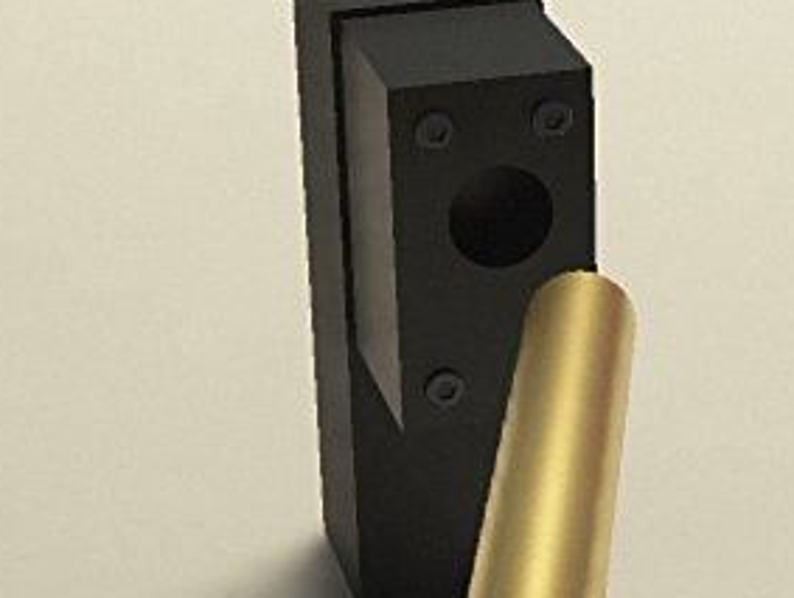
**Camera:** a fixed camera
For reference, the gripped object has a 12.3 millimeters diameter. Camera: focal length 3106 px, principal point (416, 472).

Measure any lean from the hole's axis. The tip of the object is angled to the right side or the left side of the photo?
It is angled to the right side.

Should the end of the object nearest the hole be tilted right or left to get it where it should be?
left

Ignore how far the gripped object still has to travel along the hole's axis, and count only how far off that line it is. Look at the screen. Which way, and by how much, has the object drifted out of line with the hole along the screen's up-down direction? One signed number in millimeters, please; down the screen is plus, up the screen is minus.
-0.9 mm

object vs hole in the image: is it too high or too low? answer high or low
high

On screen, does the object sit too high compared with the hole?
Yes
